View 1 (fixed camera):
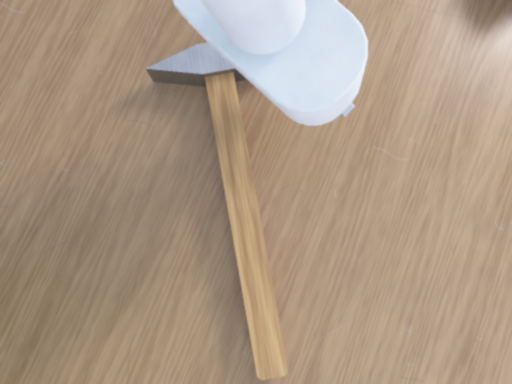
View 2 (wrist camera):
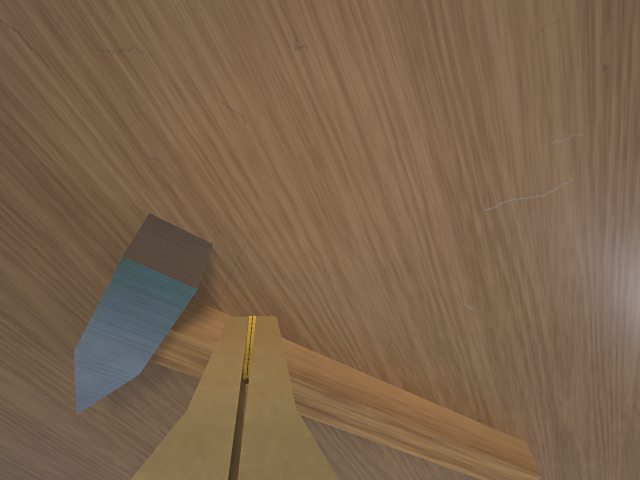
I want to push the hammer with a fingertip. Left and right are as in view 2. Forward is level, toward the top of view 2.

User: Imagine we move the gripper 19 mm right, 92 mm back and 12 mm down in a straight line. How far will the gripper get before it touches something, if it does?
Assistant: All the way
